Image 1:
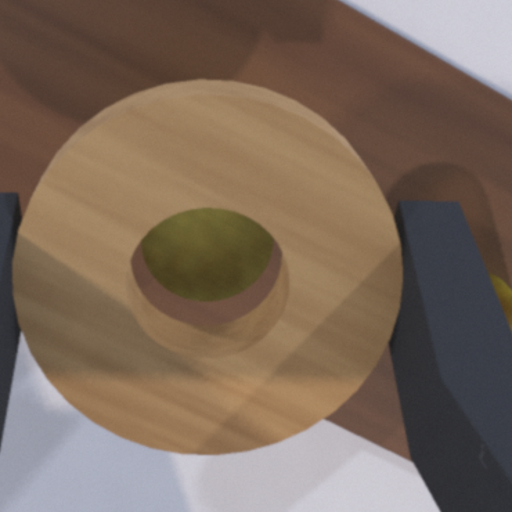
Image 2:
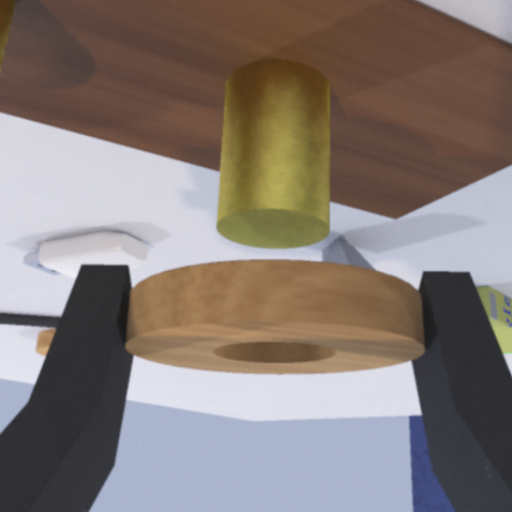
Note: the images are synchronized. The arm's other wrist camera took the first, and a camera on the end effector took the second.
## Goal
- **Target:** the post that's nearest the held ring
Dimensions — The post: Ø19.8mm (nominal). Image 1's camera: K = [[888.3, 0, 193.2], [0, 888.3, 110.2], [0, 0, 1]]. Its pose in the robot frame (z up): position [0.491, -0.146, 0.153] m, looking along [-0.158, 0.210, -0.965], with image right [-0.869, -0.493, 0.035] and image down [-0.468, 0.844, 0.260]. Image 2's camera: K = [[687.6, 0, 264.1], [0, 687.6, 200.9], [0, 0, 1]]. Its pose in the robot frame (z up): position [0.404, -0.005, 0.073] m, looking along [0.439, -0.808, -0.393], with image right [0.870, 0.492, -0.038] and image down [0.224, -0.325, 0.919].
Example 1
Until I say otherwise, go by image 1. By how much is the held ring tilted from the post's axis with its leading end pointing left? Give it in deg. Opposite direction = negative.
-1.3

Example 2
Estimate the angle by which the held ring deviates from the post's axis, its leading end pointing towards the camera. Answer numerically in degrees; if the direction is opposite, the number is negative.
-1.1

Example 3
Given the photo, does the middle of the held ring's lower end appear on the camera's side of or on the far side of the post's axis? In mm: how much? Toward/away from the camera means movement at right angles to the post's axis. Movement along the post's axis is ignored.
camera's side, 3.0 mm

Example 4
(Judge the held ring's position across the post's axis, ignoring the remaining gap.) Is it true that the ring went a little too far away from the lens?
No

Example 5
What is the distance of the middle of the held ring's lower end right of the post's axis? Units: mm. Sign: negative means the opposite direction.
-0.4
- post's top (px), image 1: (207,241)
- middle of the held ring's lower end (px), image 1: (206,256)
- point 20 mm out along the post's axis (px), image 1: (215,304)
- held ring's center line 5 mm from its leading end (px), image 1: (207,272)
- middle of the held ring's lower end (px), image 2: (274,301)
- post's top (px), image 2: (272,230)
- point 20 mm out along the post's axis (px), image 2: (268,345)
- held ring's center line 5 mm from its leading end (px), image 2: (274,330)
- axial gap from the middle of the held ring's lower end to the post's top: 11.9 mm
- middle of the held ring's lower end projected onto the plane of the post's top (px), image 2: (277,236)
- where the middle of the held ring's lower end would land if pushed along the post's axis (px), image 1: (202,222)
